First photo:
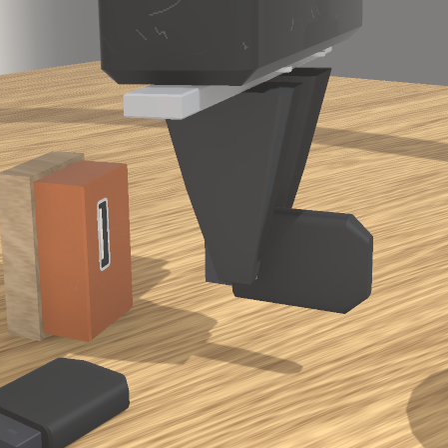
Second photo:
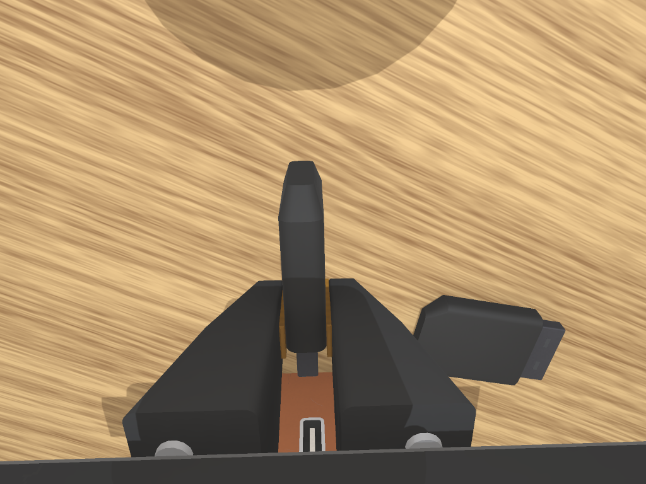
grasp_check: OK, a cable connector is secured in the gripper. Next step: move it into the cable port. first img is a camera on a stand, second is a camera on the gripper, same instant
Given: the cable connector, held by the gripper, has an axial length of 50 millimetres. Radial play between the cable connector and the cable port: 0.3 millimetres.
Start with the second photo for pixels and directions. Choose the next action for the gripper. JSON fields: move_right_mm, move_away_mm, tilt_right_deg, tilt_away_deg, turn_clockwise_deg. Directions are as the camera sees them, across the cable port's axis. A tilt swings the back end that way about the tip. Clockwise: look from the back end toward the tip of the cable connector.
{"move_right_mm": 0.0, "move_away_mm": 0.2, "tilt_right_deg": 0, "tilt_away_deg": 0, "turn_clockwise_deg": 0}
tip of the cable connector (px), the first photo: [207, 246]
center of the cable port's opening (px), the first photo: [103, 234]
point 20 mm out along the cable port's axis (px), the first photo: [156, 240]
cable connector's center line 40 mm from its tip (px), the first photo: [335, 262]
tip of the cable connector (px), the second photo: [308, 348]
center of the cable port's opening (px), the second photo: [312, 449]
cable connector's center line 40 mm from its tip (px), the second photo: [302, 212]
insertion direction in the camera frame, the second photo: [0.02, 0.90, 0.43]
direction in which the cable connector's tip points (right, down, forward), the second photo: [0.02, 0.90, 0.44]
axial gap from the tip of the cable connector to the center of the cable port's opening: 38.1 mm
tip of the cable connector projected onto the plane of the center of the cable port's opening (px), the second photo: [312, 449]
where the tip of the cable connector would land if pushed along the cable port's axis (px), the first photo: [103, 233]
